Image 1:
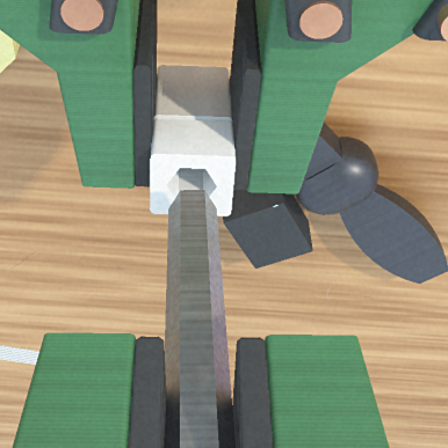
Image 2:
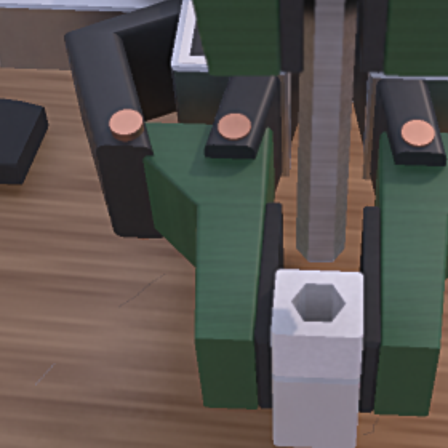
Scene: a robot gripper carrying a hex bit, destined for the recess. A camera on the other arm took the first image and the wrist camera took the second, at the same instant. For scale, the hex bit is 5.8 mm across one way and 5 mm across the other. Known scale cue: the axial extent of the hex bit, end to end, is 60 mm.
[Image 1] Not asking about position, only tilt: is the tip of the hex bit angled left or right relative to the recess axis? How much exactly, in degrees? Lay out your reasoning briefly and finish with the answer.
Tip at [192, 206]
30 mm back along its center line: [197, 381]
If it were straight, that would be at [192, 418]
The difference has a component of 4.4 px right
At about 11.29 px/mm, that's 4.4 / 11.29 = 0.4 mm
Its tail end leans asin(0.4 / 30) = 1° that way, so its tip points left
=> Left, 1°
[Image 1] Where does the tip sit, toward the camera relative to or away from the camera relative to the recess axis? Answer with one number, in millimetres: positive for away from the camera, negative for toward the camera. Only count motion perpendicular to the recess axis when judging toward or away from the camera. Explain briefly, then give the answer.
Image 1: tip at [192, 206], recess at [191, 185]
Image 2: tip at [320, 250], recess at [318, 302]
Let g be the gap along the axis, d the offset away from image 1's camera, and s the offset to the right in image 1
s ≈ 0.1 mm
In image 1 it looks 2.5 mm out along the axis: 0.62 g + 0.79 d = 2.5
In image 2 it looks 6.0 mm out along the axis: 0.63 g - 0.77 d + 0.02 s = 6.0
Solving: g = 6.8 mm, d = -2.2 mm
=> -2.2
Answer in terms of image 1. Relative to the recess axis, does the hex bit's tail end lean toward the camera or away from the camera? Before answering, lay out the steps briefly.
Tip at [192, 206]
30 mm back along its center line: [197, 381]
If it were straight, that would be at [192, 418]
The difference has a component of 33.7 px toward the camera
At about 7.05 px/mm, that's 33.7 / 7.05 = 4.8 mm
Its tail end leans asin(4.8 / 30) = 9° that way, so its tip points away from the camera
=> Toward
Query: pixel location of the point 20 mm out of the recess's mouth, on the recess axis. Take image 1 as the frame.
[191, 298]
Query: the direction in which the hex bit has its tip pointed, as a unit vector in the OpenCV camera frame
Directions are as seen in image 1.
[0.00, -0.45, 0.89]
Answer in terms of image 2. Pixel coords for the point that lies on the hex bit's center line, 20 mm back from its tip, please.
[325, 105]
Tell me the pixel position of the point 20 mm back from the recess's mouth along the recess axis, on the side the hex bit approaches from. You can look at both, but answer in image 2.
[321, 183]
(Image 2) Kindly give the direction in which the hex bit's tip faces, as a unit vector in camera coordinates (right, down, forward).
[-0.03, 0.88, 0.47]
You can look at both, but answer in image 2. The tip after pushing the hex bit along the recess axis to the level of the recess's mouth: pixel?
[319, 288]
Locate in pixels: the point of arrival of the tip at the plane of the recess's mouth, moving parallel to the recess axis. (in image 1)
[192, 172]
